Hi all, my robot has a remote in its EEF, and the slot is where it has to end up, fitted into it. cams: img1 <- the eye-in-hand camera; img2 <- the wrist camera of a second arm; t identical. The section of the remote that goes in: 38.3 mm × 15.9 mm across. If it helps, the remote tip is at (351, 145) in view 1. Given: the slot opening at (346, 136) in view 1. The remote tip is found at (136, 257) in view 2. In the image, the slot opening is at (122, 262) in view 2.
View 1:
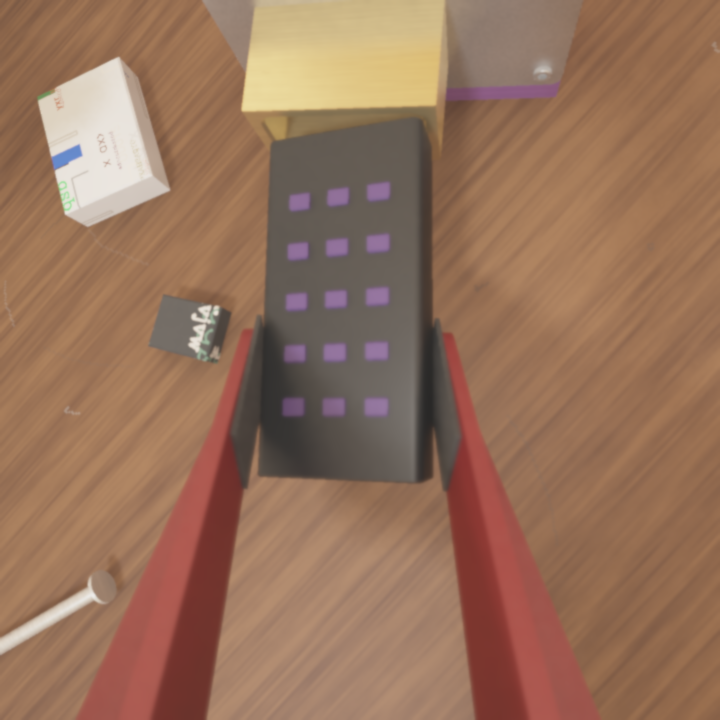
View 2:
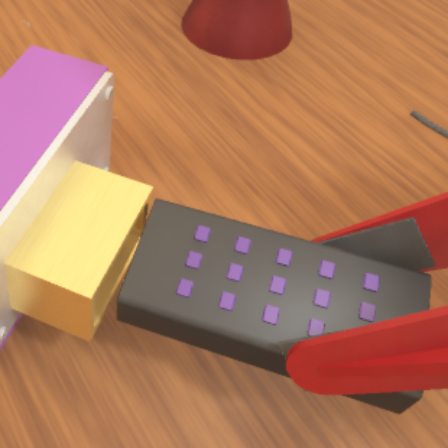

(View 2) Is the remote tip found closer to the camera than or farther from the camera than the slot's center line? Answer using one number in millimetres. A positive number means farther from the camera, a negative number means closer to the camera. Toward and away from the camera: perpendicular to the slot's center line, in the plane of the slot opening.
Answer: -1
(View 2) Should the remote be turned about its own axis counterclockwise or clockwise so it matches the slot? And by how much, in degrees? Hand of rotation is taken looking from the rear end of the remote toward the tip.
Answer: clockwise, 7°
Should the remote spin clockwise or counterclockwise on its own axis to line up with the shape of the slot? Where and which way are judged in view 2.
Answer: clockwise
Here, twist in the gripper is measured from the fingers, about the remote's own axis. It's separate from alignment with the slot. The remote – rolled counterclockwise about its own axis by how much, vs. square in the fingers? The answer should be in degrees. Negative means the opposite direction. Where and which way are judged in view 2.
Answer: 19
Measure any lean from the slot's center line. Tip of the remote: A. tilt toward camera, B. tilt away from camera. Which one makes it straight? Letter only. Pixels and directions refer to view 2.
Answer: B
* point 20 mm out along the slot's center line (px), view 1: (338, 212)
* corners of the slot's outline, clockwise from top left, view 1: (260, 119), (421, 114), (426, 153), (283, 155)
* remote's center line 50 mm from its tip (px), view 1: (348, 345)
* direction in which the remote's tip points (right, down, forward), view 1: [0.01, -0.99, 0.13]
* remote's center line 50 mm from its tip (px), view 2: (302, 308)
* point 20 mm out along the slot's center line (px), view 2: (183, 286)
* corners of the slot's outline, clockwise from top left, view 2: (148, 201), (143, 235), (94, 327), (96, 296)
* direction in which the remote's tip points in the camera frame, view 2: [-0.93, -0.28, 0.24]
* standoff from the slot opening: 4 mm
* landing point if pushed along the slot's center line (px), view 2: (125, 253)
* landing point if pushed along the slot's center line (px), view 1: (352, 131)
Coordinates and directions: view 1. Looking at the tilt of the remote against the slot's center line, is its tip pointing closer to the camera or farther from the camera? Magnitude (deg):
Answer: farther, 1°
